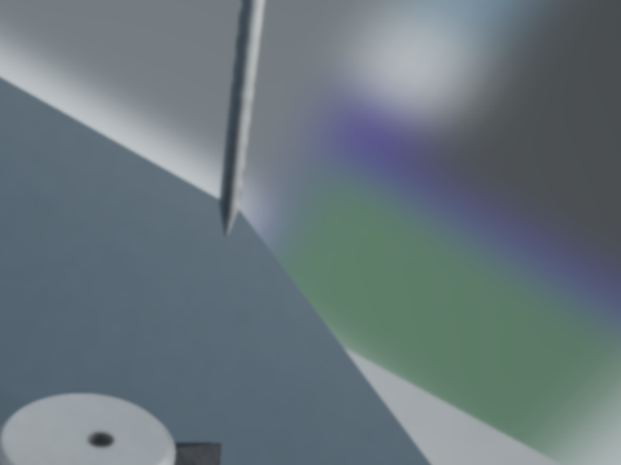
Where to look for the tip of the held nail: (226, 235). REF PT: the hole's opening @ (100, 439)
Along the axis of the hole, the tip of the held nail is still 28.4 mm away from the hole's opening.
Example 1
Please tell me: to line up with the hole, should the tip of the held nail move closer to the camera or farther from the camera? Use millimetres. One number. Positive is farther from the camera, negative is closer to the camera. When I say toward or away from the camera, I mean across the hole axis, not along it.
-4.9

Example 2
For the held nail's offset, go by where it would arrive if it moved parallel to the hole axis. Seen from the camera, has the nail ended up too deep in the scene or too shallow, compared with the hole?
Too deep

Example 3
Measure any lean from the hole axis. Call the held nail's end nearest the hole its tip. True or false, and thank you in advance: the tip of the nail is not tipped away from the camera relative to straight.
True

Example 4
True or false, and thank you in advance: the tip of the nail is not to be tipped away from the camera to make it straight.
False

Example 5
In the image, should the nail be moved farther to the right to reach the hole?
No

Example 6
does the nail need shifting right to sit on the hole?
no
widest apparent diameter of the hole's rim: 28 px
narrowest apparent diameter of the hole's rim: 16 px
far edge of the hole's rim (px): (102, 431)
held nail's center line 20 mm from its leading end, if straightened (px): (251, 52)
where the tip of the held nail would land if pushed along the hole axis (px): (198, 430)
